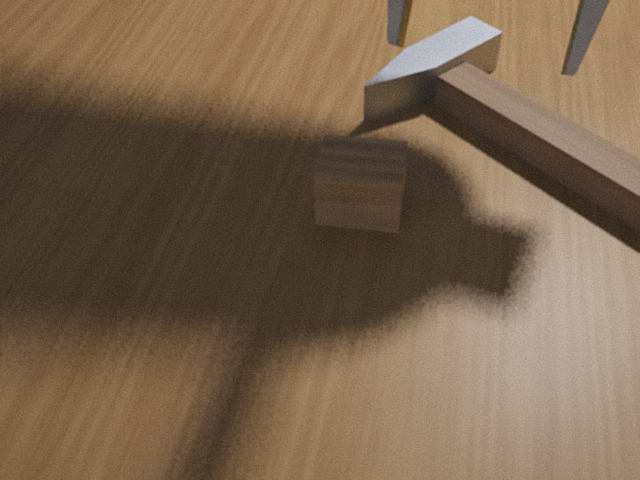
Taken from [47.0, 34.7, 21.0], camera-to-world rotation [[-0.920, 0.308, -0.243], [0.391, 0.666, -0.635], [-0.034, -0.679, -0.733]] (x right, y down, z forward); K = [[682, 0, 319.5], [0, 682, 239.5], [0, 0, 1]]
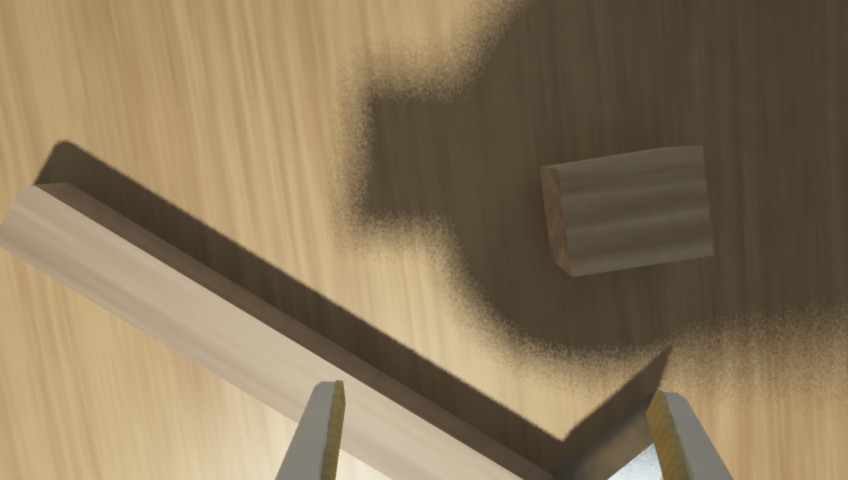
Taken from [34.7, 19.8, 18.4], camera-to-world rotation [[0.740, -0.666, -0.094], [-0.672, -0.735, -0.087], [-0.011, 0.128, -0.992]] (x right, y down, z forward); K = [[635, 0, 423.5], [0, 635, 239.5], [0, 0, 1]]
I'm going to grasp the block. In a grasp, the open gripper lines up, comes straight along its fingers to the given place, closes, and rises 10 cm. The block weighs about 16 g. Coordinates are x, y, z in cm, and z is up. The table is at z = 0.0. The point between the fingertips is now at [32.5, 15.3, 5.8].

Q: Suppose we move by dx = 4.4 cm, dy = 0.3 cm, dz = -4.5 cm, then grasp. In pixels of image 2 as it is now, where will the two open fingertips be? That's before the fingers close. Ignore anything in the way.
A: [478, 218] and [712, 226]

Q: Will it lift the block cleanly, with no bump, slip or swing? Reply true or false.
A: true

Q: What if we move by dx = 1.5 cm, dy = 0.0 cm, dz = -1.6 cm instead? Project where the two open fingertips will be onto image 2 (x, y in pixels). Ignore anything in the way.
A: [401, 324] and [677, 332]
